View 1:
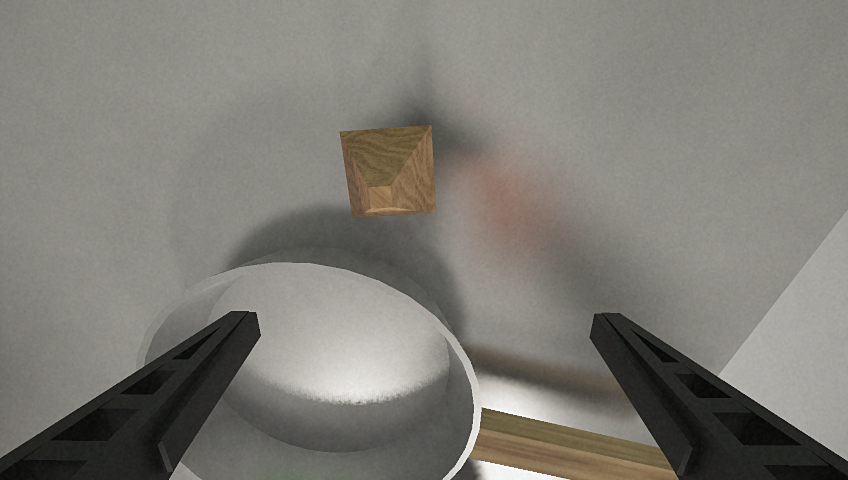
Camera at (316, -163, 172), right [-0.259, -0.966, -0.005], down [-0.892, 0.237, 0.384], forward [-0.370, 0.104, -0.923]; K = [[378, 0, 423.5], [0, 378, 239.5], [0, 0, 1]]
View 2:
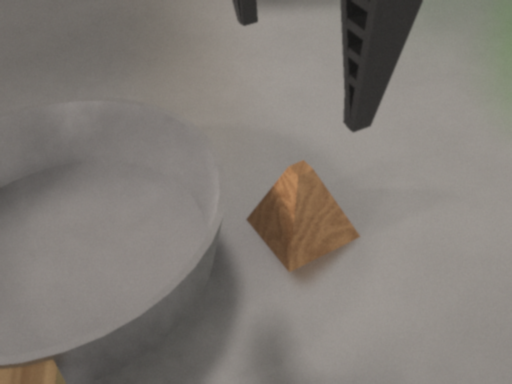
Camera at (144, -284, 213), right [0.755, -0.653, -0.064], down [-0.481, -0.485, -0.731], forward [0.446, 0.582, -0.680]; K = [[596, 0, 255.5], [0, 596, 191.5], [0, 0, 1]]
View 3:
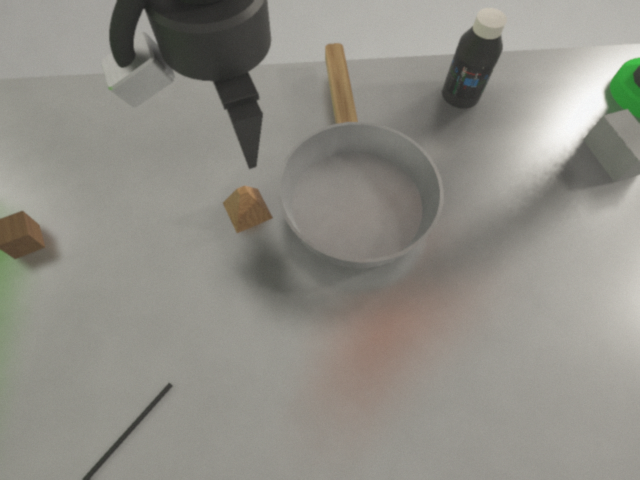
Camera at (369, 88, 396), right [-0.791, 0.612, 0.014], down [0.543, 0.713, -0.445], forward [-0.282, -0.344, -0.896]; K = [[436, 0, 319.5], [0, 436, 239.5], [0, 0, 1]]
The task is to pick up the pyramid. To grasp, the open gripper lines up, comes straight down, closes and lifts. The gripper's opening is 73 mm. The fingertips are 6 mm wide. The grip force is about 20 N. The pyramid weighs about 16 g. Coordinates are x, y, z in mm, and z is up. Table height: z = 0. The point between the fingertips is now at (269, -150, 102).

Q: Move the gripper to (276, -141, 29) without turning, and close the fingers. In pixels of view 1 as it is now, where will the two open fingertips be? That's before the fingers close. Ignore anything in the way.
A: (307, 204) and (491, 204)

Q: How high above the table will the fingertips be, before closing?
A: 29 mm

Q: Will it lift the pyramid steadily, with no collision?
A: Yes

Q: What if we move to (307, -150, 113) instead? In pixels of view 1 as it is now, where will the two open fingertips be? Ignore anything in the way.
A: (129, 168) and (595, 170)

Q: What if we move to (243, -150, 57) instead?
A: (341, 307) and (546, 308)

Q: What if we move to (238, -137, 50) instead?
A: (317, 317) and (508, 318)
